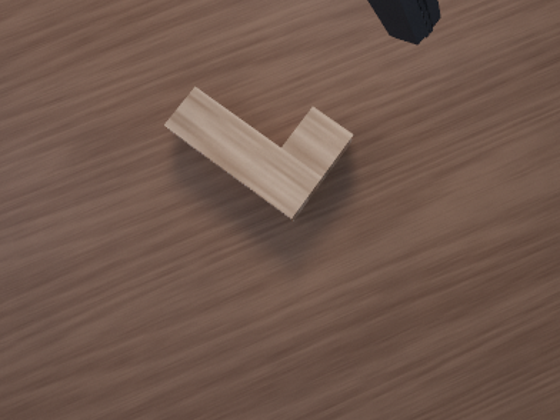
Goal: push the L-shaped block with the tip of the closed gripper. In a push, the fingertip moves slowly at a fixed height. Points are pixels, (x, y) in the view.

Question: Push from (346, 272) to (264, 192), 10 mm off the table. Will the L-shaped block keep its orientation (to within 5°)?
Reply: No.
